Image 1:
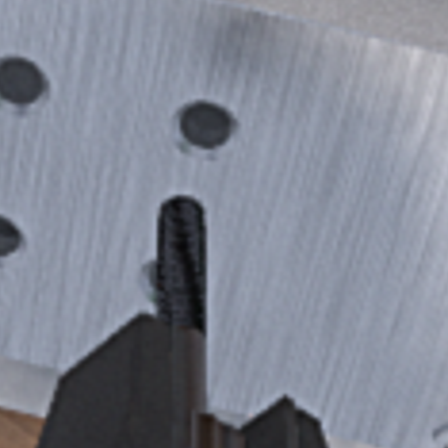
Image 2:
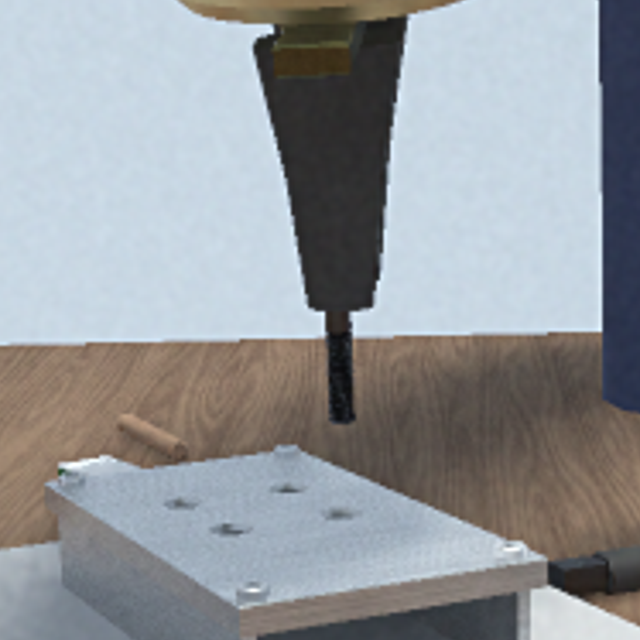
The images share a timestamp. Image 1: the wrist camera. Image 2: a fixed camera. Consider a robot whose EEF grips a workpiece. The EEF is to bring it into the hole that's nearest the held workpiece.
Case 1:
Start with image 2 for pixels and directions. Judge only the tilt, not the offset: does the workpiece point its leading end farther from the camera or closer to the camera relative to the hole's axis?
Farther
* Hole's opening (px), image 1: (204, 130)
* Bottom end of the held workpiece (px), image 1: (181, 212)
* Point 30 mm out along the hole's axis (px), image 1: (171, 260)
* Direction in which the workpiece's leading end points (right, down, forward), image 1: [0.00, -0.56, 0.83]
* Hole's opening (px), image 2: (341, 513)
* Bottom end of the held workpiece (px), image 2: (342, 420)
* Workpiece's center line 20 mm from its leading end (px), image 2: (338, 335)
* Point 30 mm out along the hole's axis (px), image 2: (338, 381)
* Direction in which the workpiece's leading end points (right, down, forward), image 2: [0.09, 0.91, 0.40]
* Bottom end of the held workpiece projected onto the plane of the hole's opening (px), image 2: (344, 512)
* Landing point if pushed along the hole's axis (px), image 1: (204, 125)
